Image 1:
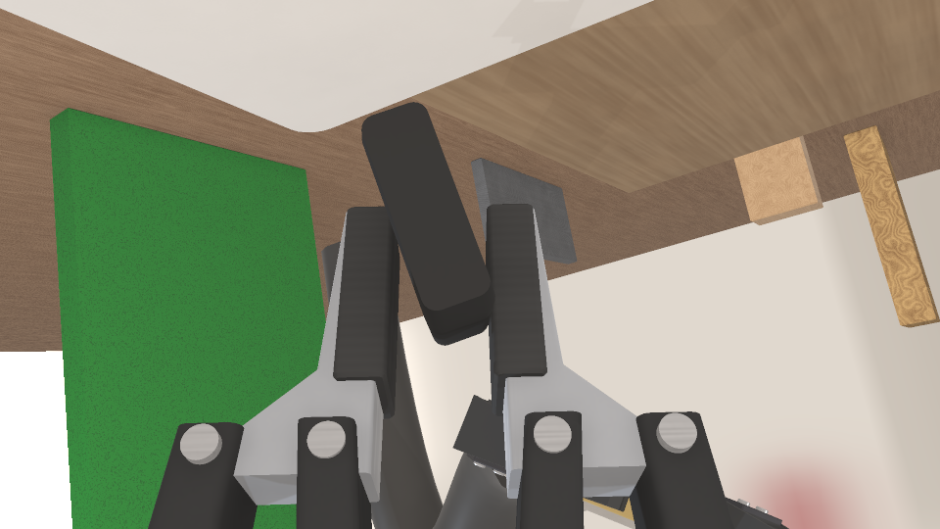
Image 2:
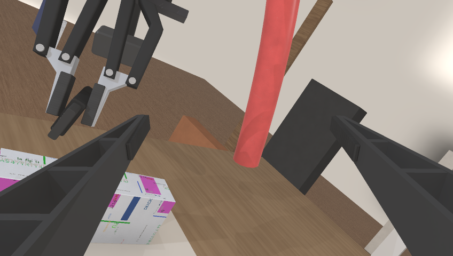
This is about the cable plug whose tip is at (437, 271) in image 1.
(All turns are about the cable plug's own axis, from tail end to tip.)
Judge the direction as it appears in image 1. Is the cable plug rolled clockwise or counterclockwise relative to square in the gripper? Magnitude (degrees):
Counterclockwise, 19 degrees
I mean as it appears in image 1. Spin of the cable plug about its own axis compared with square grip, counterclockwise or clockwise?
Counterclockwise
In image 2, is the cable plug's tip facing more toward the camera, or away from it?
Toward
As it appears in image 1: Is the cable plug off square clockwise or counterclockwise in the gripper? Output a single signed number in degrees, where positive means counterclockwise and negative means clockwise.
19
